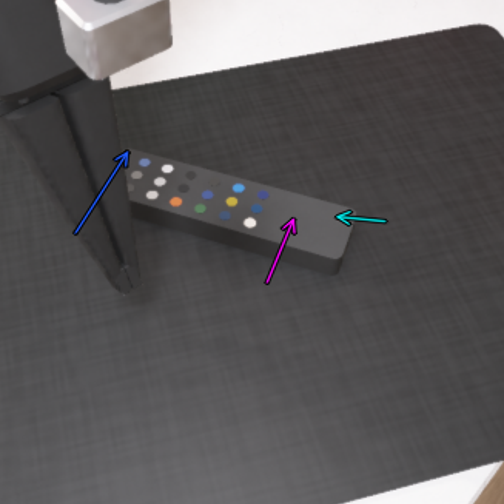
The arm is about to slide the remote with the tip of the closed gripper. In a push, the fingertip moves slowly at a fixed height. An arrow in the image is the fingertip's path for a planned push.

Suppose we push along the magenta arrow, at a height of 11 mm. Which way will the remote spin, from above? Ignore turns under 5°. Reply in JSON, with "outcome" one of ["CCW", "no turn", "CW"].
{"outcome": "CCW"}
